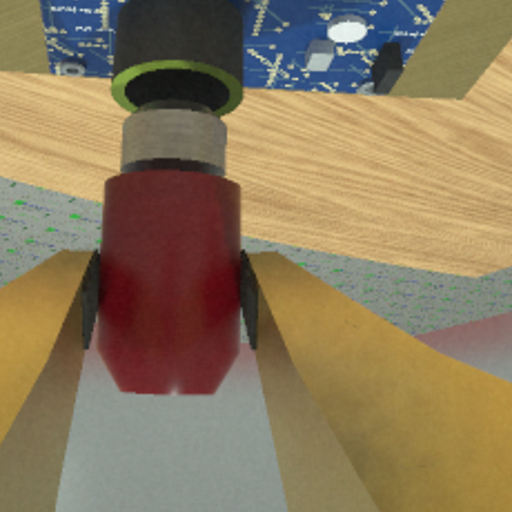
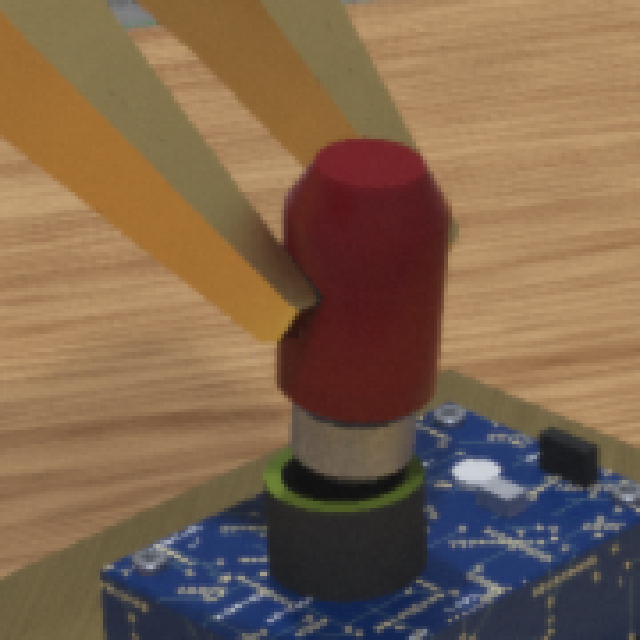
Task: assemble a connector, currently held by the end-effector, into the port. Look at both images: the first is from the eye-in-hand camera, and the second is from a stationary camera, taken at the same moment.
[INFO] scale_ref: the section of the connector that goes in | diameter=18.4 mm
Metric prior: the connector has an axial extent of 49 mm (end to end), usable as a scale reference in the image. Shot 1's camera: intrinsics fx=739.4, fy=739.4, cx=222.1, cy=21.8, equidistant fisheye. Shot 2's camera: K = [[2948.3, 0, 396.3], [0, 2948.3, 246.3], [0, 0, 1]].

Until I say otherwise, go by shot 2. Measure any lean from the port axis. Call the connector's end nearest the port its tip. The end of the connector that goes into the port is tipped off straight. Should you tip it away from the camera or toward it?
toward
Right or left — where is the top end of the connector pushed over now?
It is pushed over to the right.
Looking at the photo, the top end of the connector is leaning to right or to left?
right
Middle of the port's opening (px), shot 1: (177, 94)
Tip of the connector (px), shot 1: (175, 112)
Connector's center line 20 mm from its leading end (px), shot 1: (171, 222)
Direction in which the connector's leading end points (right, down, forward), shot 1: [0.01, -0.89, 0.45]
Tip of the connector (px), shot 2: (351, 460)
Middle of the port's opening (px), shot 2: (344, 472)
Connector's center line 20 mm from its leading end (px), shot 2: (358, 343)
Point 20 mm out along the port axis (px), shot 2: (339, 351)
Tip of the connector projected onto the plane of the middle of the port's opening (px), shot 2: (351, 477)
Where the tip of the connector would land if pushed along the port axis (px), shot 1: (175, 98)
